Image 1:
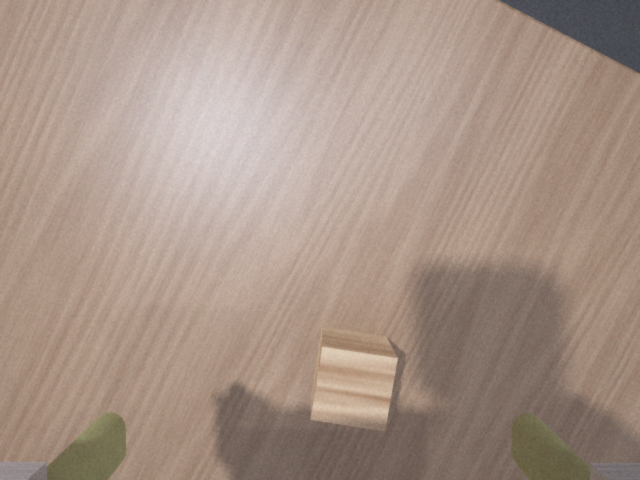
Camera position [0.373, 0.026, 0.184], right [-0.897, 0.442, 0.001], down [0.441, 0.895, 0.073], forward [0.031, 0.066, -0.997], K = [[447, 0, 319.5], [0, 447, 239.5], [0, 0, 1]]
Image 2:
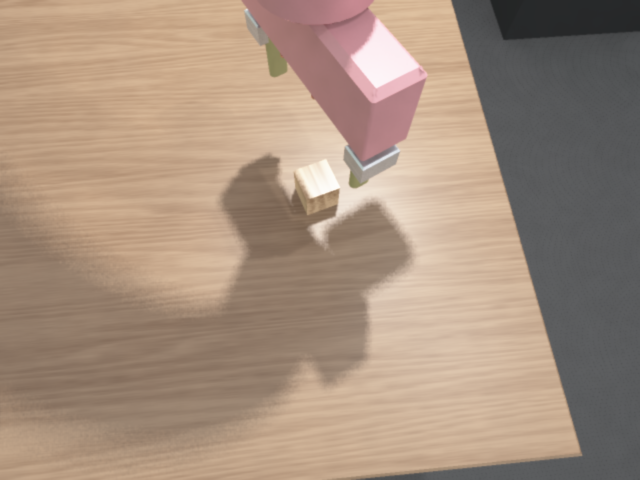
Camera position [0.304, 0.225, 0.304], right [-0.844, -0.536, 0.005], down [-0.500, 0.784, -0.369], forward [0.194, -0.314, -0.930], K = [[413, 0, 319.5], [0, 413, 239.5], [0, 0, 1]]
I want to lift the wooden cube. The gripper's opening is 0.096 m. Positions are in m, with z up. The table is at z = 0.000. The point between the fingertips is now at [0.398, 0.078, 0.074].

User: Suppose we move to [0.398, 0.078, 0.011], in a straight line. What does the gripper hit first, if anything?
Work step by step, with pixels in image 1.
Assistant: Path of the gripper's tip: [318, 435] to [319, 353]
Height above the table: 0.074 m to 0.011 m
Nothing is in the way.
Answer: Nothing

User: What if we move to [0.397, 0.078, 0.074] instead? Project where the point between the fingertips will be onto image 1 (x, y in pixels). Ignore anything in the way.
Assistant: [324, 433]

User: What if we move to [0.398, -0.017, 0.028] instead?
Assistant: [196, 127]

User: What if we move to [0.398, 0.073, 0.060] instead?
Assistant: [310, 393]

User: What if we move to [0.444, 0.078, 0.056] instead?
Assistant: [181, 469]

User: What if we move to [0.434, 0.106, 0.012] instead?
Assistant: [269, 453]

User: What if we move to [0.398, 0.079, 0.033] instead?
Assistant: [319, 375]
